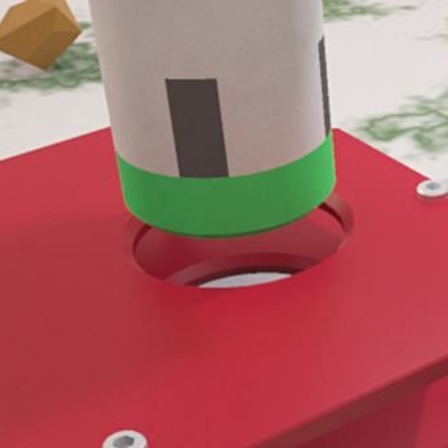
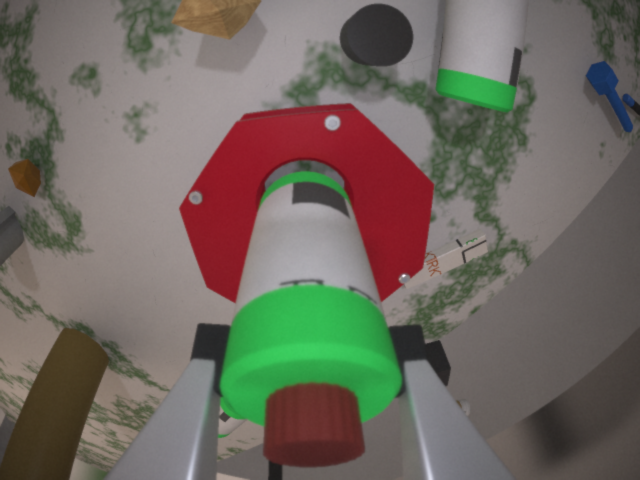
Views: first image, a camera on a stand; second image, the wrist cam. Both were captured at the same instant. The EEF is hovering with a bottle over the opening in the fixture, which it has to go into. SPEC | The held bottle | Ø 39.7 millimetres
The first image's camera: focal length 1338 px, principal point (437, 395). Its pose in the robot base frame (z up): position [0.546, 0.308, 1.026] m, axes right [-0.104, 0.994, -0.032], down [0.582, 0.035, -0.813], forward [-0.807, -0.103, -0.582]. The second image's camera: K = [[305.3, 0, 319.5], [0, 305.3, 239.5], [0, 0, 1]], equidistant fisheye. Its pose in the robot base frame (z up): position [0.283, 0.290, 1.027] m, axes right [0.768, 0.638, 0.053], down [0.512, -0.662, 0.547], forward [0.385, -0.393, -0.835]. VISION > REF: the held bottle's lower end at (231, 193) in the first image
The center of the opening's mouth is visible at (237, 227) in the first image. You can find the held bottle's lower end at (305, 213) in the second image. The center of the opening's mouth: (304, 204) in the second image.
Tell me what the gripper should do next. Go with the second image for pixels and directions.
It's lined up and straight, so slide it straight in.
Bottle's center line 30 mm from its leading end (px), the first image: (211, 40)
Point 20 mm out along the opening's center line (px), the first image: (225, 131)
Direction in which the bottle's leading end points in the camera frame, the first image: [0.03, 0.81, 0.58]
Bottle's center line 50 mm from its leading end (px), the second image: (307, 292)
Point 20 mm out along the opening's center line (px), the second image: (305, 227)
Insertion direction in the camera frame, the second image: [-0.05, -0.55, 0.84]
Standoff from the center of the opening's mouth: 7.3 mm
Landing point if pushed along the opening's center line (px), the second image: (304, 205)
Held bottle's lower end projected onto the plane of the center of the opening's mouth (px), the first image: (236, 227)
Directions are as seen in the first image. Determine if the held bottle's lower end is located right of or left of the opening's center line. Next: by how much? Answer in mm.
Left, 0.4 mm
